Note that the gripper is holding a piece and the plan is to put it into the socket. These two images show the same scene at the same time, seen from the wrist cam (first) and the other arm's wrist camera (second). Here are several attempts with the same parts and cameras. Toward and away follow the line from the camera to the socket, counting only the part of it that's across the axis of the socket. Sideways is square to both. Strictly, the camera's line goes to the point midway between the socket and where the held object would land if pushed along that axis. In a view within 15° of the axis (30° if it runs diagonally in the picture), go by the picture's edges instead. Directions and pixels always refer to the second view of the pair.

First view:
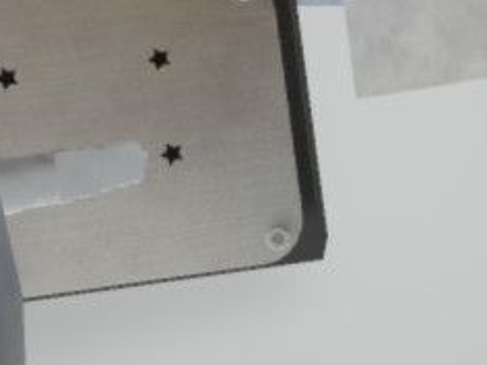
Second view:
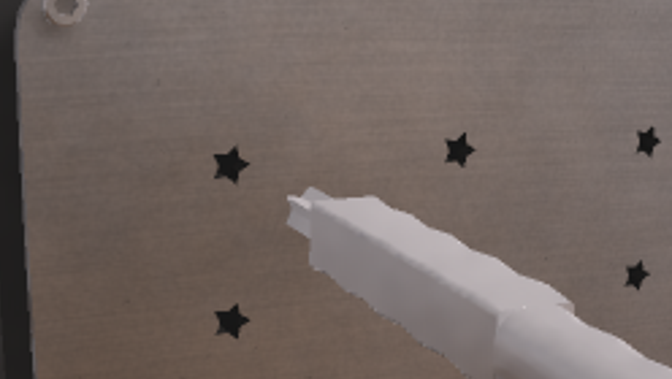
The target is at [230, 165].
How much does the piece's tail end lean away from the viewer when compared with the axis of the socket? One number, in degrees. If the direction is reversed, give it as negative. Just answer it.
0

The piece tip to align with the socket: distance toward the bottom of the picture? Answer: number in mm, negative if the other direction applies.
0.1

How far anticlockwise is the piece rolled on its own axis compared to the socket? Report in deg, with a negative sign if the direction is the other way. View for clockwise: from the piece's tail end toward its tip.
0

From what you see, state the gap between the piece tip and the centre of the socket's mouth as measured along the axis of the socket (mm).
24.6 mm

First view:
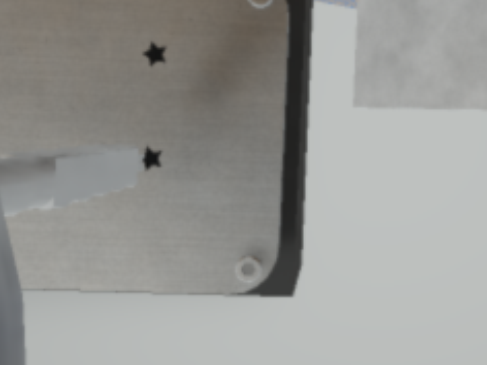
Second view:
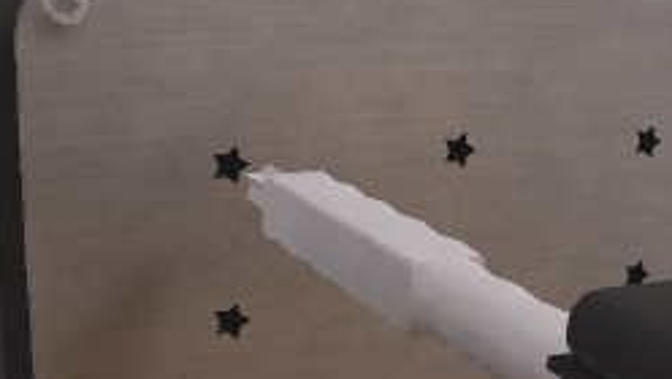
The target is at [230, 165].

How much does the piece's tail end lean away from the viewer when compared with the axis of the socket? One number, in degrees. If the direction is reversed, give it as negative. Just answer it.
0

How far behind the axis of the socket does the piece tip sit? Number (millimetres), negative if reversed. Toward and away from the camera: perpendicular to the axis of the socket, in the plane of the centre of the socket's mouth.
0.0

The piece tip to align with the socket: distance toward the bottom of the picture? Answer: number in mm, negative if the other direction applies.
0.0

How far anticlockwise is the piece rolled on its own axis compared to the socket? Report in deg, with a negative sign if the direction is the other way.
0

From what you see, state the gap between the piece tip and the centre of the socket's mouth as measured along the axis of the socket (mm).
11.5 mm

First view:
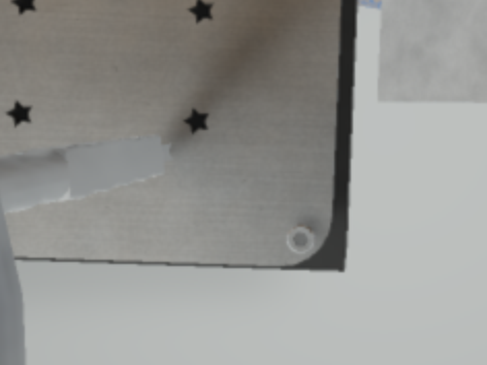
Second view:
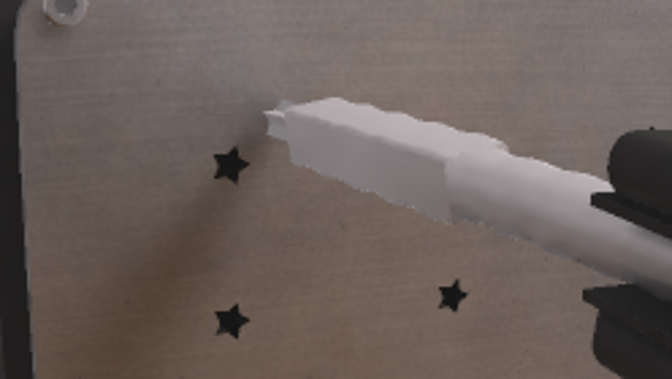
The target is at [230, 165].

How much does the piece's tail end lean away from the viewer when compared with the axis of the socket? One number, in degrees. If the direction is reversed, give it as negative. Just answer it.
2

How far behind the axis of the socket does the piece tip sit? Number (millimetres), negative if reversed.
2.0

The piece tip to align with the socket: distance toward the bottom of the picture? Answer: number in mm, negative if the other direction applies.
7.9

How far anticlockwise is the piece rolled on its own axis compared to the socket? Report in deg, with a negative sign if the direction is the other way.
9

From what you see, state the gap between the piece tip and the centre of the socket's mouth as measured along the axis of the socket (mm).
2.8 mm
